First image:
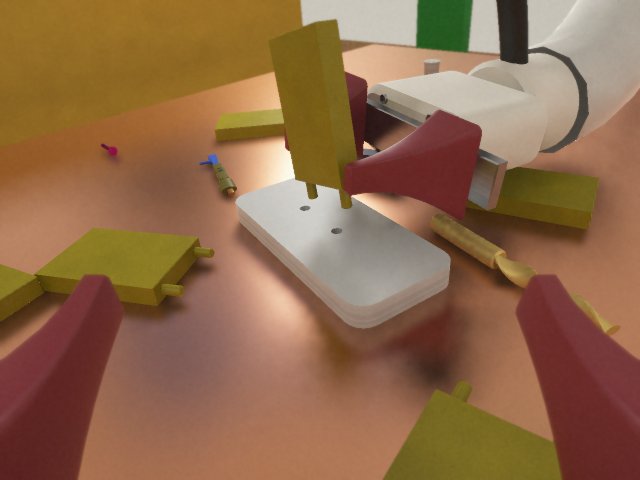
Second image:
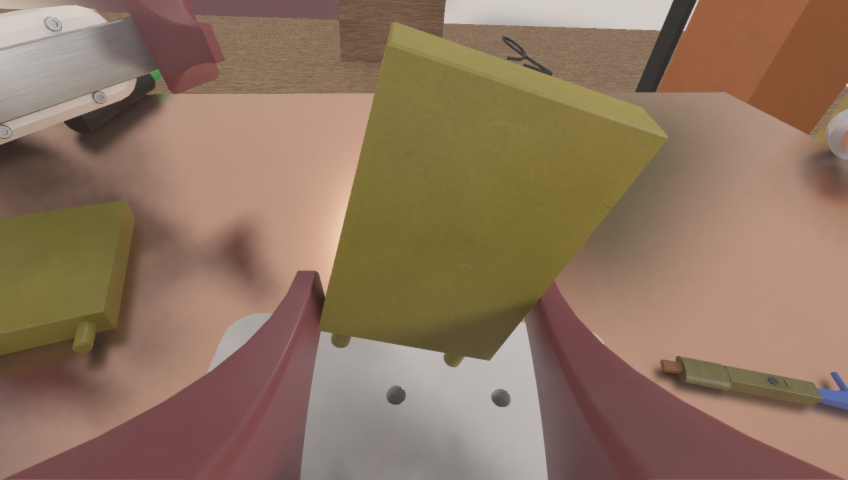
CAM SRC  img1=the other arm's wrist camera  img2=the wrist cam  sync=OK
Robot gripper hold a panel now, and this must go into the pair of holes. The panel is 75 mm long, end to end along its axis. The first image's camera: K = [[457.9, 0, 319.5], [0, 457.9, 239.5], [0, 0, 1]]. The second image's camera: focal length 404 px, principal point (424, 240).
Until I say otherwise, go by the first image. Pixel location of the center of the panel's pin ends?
(329, 202)
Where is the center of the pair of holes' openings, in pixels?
(320, 218)
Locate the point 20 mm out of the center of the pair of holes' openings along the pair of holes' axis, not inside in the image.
(317, 183)
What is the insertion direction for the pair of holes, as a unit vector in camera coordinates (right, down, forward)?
[0.08, 0.84, 0.54]
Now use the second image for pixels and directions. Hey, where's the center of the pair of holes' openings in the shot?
(448, 396)
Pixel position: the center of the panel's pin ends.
(397, 350)
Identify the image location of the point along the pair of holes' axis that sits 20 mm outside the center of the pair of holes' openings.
(457, 356)
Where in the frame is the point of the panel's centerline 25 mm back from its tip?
(426, 292)
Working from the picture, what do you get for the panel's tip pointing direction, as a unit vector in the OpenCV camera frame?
[-0.30, 0.70, 0.64]
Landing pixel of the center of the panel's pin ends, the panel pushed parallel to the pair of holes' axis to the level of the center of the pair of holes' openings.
(395, 384)
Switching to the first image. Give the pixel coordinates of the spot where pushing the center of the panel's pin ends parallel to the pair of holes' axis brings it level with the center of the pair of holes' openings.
(331, 233)
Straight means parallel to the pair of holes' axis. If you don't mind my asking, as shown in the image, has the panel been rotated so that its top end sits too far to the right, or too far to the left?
Its top end sits 5° too far to the left.
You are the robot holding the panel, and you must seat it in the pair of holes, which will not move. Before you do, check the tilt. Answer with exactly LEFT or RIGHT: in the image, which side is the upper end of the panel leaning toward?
LEFT
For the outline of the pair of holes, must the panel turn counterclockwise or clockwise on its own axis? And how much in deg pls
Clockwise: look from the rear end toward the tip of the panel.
0°
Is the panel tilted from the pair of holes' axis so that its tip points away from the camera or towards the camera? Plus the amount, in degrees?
13° towards
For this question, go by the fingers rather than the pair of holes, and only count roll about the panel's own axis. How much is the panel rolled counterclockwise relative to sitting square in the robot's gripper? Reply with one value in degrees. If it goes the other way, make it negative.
0
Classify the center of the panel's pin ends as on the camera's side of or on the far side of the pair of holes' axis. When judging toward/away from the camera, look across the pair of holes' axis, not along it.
camera's side
